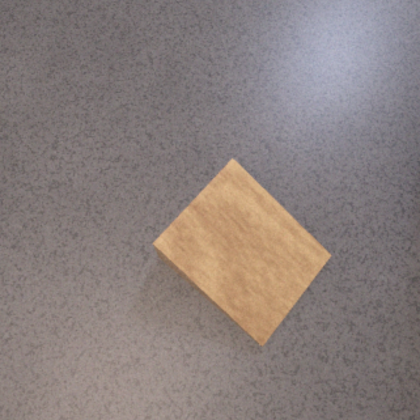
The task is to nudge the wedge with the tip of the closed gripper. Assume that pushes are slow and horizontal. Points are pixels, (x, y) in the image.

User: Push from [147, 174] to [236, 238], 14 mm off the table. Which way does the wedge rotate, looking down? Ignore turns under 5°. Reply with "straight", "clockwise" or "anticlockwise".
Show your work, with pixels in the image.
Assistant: In the image, it goes mostly right.
The center of mass is at [232, 242]. Projected to the push's height, it's at [233, 237].
The push's line passes through the center of mass.
Pushing right, through the center of mass, slides it with almost no turn.
Answer: straight
